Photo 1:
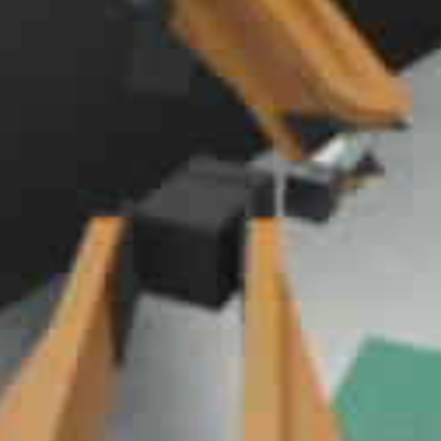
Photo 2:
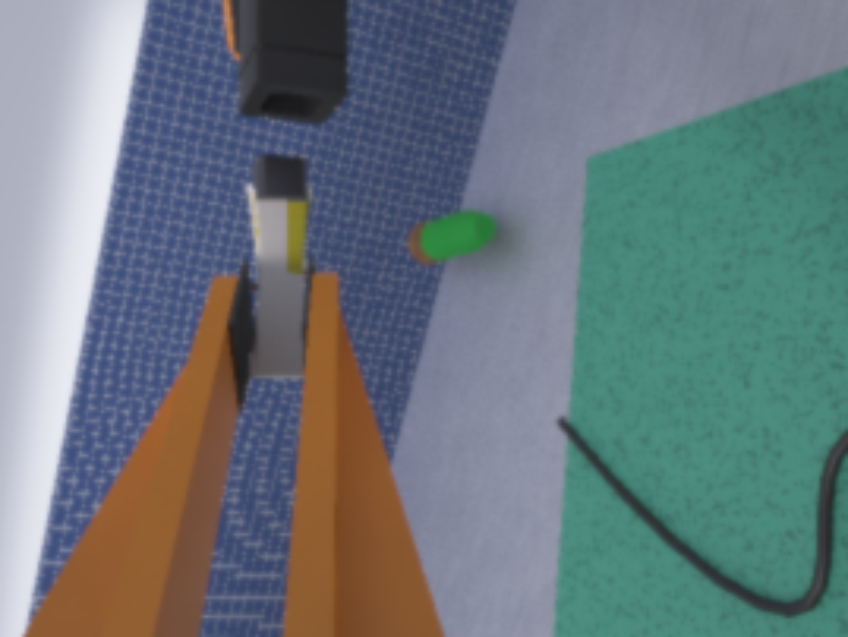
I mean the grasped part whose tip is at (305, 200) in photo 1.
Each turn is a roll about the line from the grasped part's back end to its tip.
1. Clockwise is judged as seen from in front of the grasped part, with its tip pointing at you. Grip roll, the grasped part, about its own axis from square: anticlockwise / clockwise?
Anticlockwise

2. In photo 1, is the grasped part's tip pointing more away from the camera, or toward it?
Toward

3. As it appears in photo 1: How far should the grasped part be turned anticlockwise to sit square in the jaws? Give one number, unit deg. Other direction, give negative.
-15

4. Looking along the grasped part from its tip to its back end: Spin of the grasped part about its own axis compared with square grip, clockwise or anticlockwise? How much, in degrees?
Anticlockwise, 15°
